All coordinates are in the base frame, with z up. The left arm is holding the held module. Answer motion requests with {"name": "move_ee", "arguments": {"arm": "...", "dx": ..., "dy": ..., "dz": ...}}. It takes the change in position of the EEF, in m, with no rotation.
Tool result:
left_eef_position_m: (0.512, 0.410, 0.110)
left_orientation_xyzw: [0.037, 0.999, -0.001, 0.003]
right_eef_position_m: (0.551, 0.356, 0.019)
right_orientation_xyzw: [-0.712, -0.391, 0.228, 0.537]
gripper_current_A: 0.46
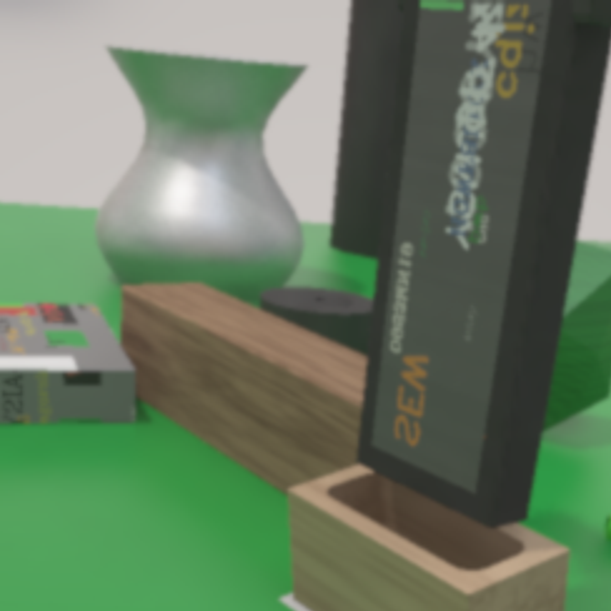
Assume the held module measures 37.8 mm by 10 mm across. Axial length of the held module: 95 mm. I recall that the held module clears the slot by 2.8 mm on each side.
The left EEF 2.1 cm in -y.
{"name": "move_ee", "arguments": {"arm": "left", "dx": 0.000, "dy": -0.021, "dz": 0.000}}
